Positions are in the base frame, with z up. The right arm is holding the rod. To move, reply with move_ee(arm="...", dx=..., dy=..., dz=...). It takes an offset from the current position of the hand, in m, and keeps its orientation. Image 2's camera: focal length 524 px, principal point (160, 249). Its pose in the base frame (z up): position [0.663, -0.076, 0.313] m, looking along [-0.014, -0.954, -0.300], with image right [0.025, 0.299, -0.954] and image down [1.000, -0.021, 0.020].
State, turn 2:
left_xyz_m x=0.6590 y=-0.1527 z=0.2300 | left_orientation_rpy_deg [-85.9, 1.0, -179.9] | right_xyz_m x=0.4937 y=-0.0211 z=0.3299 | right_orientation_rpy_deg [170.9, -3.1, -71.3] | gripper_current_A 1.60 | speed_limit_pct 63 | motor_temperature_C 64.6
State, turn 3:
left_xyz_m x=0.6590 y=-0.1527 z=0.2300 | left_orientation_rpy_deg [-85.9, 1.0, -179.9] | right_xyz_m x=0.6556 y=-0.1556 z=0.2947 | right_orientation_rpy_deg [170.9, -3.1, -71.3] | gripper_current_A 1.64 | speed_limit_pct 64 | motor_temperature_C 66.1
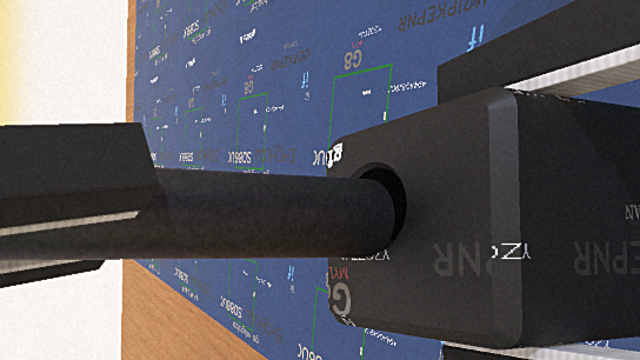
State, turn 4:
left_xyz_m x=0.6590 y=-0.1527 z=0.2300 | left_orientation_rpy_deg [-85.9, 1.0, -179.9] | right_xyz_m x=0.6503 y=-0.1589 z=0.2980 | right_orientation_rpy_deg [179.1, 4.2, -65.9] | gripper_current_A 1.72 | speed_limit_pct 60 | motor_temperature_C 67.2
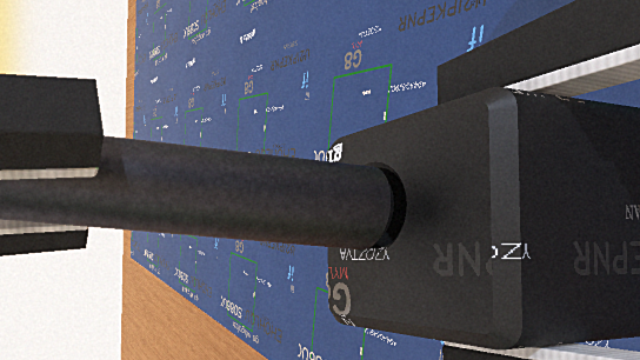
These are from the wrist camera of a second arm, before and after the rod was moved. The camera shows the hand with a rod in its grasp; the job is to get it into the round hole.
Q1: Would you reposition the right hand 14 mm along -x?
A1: move_ee(arm="right", dx=-0.0140, dy=0.0000, dz=0.0000)
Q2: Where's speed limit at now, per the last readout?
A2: 60%
